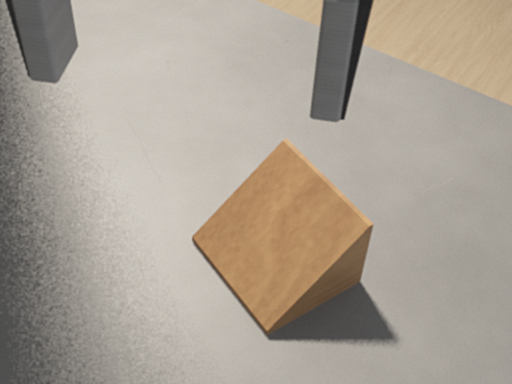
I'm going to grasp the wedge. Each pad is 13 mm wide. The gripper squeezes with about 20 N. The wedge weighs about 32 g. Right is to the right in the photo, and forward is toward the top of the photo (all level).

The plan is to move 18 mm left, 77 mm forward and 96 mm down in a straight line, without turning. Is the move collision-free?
Yes
